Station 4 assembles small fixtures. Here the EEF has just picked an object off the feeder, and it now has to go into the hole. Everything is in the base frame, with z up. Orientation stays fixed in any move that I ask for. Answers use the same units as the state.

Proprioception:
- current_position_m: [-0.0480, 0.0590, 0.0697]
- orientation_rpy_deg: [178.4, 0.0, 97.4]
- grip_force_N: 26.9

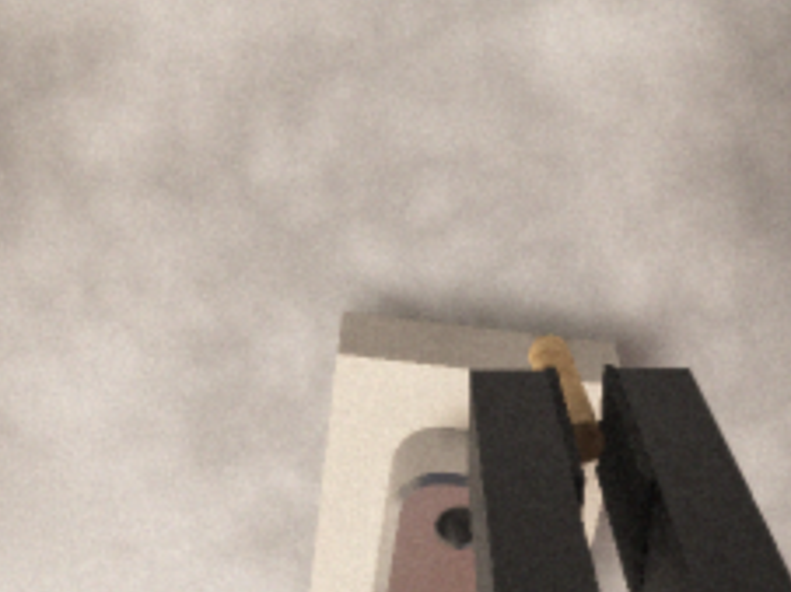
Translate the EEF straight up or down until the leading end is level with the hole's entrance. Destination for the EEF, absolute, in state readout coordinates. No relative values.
[-0.0480, 0.0590, 0.0578]

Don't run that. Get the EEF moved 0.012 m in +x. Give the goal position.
[-0.0360, 0.0590, 0.0697]
